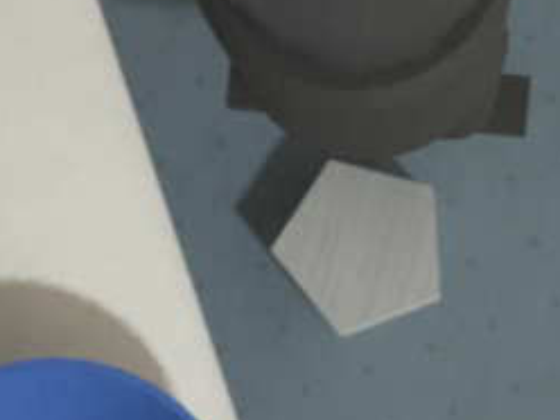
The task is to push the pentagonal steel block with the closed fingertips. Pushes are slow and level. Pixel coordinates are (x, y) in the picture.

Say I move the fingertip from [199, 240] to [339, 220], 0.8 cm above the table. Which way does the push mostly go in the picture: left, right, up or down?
right

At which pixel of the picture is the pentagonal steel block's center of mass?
[364, 249]

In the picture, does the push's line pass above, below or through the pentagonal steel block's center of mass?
Above it

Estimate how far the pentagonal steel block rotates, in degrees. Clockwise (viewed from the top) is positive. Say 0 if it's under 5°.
15
